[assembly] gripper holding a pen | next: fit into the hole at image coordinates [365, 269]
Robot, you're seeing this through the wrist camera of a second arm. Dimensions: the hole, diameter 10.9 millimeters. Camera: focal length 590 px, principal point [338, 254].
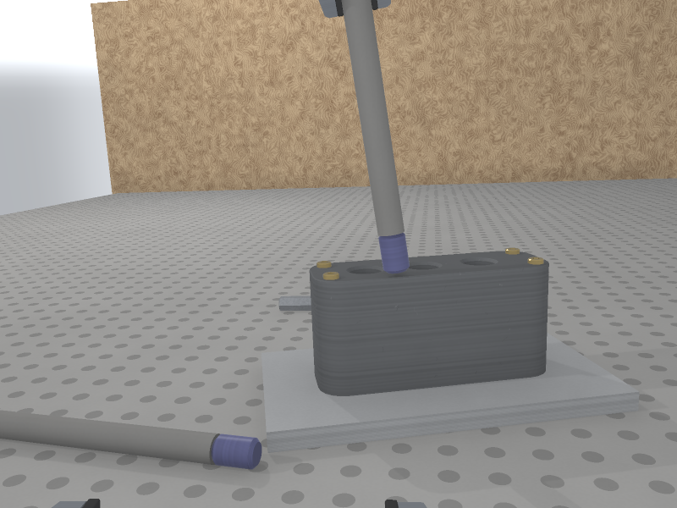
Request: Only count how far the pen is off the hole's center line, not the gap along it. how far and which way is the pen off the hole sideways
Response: 10 mm right

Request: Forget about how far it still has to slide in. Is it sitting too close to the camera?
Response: Yes

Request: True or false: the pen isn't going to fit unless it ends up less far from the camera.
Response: False

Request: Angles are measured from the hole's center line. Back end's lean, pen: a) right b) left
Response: b

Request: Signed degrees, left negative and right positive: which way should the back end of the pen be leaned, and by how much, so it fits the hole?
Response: +7°

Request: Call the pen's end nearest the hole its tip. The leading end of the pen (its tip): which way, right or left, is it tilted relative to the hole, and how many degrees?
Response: Right, 7°
